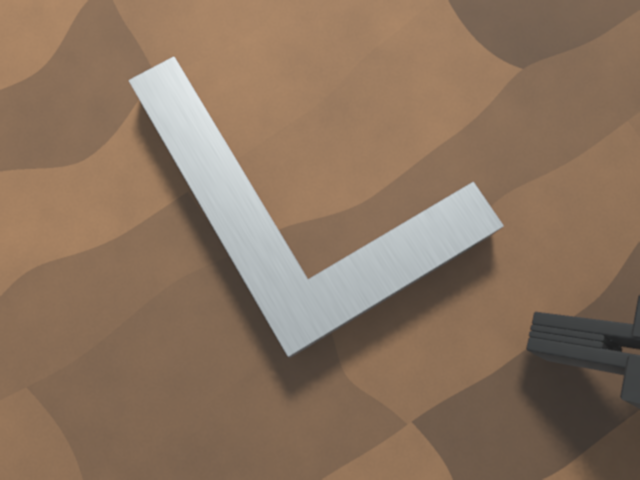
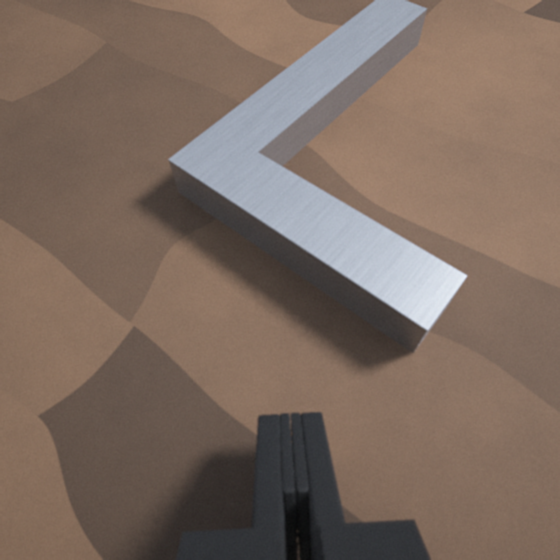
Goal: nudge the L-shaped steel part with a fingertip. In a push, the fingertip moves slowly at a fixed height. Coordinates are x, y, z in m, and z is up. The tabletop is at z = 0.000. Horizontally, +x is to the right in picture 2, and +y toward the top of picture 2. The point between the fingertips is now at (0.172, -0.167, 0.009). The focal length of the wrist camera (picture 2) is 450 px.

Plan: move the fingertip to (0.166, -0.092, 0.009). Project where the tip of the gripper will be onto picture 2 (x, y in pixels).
(271, 216)

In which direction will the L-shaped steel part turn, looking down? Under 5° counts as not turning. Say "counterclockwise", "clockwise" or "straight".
straight
